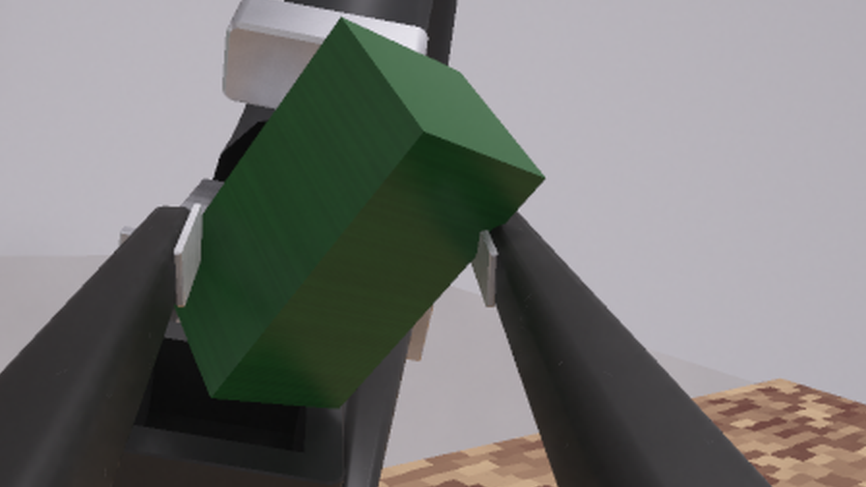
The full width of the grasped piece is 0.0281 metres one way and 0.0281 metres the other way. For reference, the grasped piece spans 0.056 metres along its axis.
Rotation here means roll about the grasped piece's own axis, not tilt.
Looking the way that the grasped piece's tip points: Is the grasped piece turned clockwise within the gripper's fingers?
no

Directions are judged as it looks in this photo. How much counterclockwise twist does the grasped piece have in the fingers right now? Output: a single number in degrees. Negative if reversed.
28
